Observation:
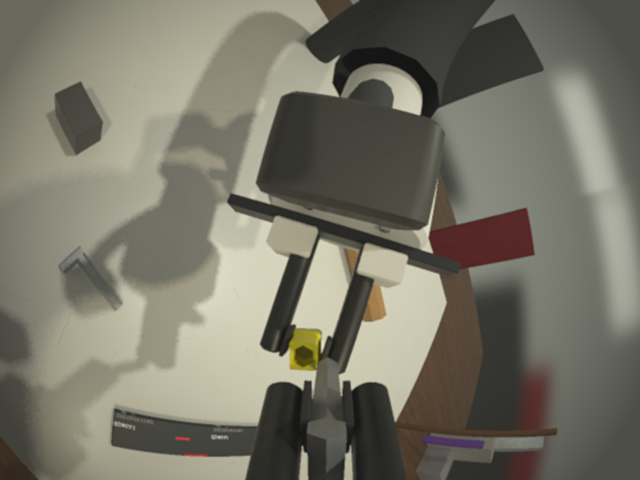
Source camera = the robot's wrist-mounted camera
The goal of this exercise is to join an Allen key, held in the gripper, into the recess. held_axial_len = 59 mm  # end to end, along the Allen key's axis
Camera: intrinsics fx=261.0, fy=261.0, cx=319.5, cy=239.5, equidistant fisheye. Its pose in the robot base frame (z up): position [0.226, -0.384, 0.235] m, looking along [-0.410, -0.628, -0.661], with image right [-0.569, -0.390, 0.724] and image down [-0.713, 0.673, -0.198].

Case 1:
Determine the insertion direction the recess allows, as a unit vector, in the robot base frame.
[-0.52, -0.54, -0.66]

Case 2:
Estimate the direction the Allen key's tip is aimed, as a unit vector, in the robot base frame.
[-0.52, -0.54, -0.66]

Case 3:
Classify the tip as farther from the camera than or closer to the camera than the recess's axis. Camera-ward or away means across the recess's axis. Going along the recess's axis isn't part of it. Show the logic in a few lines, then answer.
Tip at (327, 367), recess at (303, 356)
Gap along the axis ≈ 0.6 mm
Pushed straight in, it lands at (327, 367)
Its miss has a component of 6.8 px farther from the camera
Scale that way ≈ 2.22 px/mm
Offset = 6.8 / 2.22 = 3.1 mm
=> Farther

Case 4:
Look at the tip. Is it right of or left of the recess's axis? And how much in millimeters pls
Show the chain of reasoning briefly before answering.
Tip at (327, 367), recess at (303, 356)
Gap along the axis ≈ 0.6 mm
Pushed straight in, it lands at (327, 367)
Its miss has a component of 25.8 px right
Scale that way ≈ 2.43 px/mm
Offset = 25.8 / 2.43 = 10.6 mm
=> 10.6 mm right
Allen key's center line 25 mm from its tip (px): (327, 392)
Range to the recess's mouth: 11.1 cm
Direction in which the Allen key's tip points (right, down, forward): [0.03, 0.14, 0.99]
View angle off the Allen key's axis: 20 deg
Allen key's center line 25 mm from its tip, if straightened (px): (327, 392)
